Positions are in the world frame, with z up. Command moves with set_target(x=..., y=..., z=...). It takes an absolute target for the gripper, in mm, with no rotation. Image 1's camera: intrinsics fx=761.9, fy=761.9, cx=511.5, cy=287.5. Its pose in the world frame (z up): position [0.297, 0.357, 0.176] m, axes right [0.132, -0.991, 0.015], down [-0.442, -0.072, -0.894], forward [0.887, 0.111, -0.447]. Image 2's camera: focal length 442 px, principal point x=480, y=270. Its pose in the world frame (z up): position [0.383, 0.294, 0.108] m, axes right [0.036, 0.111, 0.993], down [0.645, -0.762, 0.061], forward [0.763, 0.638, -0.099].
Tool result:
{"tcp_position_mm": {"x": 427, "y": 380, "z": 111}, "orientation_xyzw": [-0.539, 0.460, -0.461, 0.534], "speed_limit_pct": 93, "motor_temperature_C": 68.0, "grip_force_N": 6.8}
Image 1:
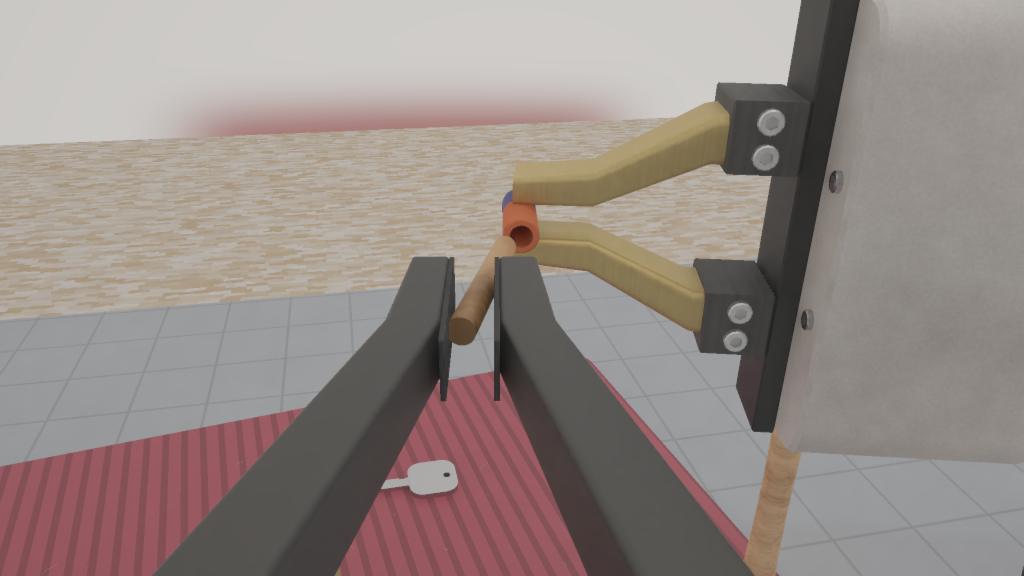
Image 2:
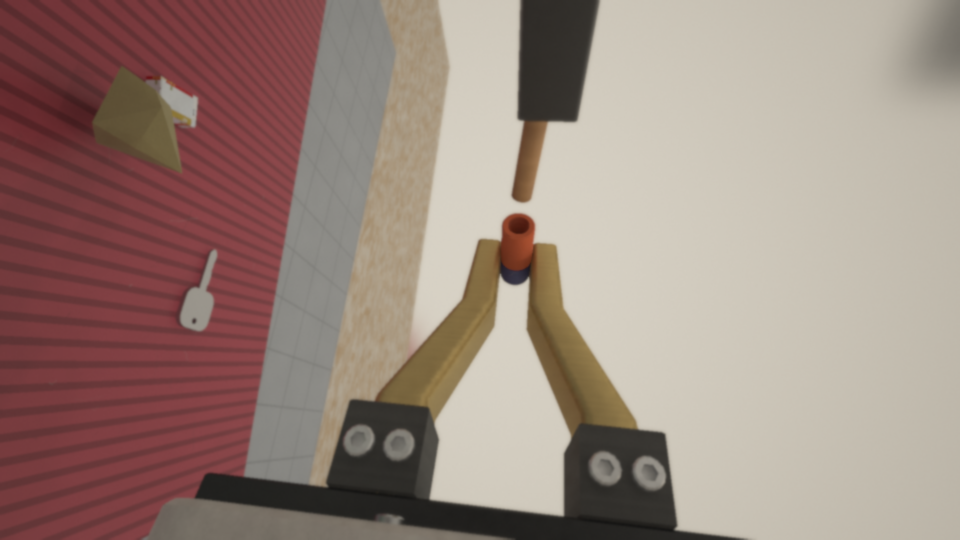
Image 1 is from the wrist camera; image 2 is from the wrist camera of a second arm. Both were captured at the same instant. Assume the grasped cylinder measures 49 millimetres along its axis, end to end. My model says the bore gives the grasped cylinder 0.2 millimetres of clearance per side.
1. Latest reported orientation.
[-0.539, 0.460, -0.461, 0.534]
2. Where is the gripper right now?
{"x": 427, "y": 380, "z": 111}
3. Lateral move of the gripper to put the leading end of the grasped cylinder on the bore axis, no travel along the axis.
set_target(x=428, y=376, z=111)
